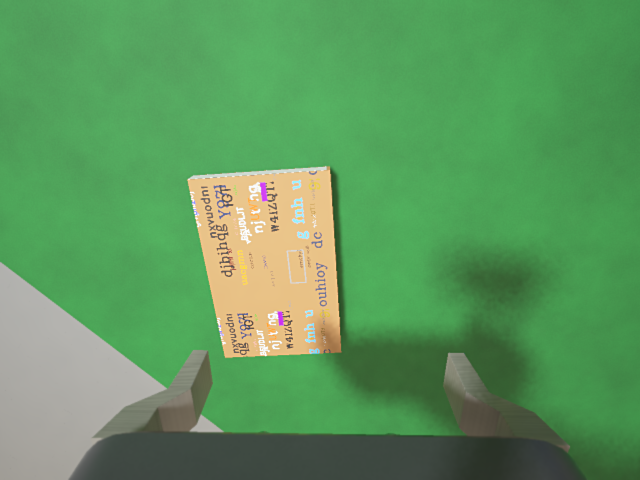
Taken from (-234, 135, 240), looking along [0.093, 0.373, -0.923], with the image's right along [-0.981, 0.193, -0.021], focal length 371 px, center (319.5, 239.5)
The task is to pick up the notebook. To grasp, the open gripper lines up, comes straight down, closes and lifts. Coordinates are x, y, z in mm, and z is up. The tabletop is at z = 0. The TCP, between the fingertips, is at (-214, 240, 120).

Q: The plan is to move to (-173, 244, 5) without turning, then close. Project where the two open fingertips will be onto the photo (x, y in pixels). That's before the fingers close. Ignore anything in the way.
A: (204, 265) and (339, 266)

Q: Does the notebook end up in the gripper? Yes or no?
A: Yes

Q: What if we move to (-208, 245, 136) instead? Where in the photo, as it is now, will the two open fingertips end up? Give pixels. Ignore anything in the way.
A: (186, 409) and (442, 412)

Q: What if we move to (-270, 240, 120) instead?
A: (343, 348) and (589, 350)
